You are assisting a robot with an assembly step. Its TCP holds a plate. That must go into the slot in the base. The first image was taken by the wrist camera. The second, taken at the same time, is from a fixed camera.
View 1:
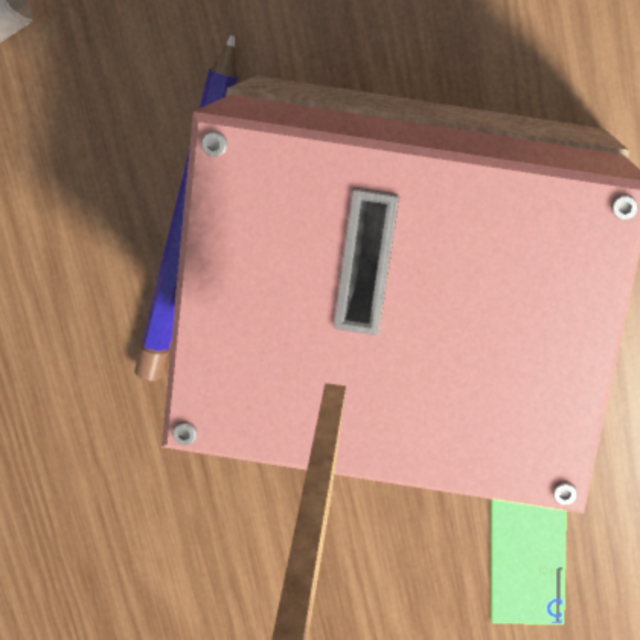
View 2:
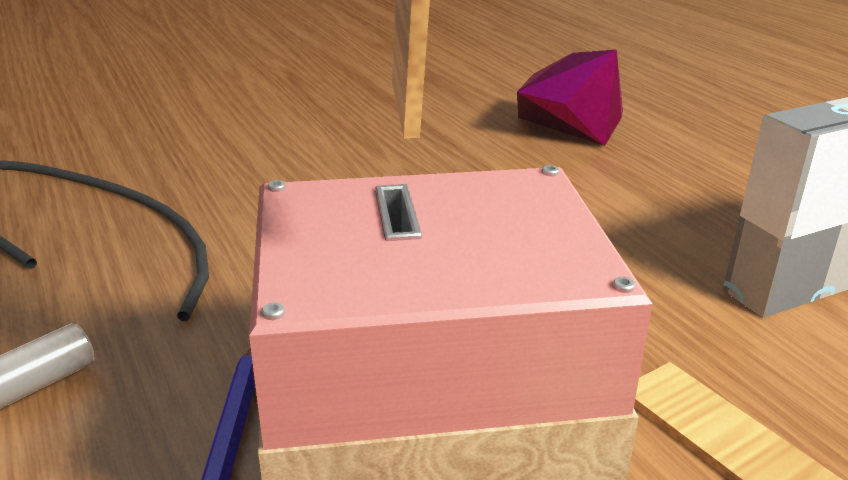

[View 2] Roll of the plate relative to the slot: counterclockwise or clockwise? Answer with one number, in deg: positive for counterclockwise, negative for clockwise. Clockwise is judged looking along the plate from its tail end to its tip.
0
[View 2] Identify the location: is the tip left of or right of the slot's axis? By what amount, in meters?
0.002 m right
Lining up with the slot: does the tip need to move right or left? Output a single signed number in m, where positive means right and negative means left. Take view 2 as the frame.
-0.002
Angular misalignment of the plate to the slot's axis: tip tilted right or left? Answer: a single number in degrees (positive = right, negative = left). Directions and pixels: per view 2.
-3
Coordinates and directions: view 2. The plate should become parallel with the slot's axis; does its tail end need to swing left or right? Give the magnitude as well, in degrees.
3 degrees left
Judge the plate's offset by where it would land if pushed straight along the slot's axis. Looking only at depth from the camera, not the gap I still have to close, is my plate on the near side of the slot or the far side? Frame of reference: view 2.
It's on the near side.
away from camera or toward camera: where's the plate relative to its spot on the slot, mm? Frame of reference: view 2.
toward camera, 22 mm
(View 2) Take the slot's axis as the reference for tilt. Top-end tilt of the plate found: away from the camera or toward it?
The top end is tilted 10° toward the camera.
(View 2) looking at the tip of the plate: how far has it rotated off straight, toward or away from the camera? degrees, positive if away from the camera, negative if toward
+10°
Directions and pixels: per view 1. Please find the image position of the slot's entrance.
(365, 263)
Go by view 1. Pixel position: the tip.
(327, 442)
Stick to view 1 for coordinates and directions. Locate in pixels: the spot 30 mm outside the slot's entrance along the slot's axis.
(350, 310)
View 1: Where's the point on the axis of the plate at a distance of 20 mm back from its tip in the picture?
(313, 522)
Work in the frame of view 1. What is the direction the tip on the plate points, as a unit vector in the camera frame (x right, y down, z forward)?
[0.04, -0.40, 0.91]
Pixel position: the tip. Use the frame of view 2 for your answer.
(405, 110)
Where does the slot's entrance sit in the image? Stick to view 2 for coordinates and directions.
(397, 208)
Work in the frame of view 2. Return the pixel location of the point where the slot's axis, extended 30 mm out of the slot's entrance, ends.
(396, 107)
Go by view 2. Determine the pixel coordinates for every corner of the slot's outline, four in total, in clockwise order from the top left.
(383, 187), (401, 186), (412, 230), (392, 231)
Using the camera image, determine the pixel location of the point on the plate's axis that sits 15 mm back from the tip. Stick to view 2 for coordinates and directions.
(408, 52)
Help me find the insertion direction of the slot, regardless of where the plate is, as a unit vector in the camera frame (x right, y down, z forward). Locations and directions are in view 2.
[-0.01, 0.86, 0.51]
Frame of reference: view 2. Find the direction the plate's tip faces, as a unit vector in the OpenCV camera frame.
[-0.06, 0.76, 0.65]
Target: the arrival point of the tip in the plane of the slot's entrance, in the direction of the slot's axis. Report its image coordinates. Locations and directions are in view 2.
(405, 247)
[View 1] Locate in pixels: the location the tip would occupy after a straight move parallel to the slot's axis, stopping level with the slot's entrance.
(349, 361)
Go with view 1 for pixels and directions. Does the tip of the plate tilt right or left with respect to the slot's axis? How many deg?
3 degrees left
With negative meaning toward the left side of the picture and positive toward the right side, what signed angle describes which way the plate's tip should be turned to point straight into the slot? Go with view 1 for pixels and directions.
+3°
